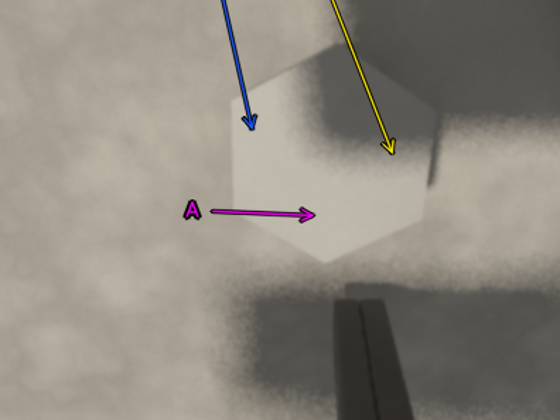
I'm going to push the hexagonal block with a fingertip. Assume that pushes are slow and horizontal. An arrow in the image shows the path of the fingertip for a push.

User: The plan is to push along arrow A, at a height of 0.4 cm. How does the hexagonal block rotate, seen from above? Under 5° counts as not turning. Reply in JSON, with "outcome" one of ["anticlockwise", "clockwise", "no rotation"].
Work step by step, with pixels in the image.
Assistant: The push goes from (212, 211) to (312, 215).
In the image, it goes mostly right.
The center of mass is at (329, 148). Projected to the push's height, it's at (329, 140).
The push's line passes below the center of mass.
Pushing right, below the center of mass, turns it counterclockwise.
Answer: {"outcome": "anticlockwise"}
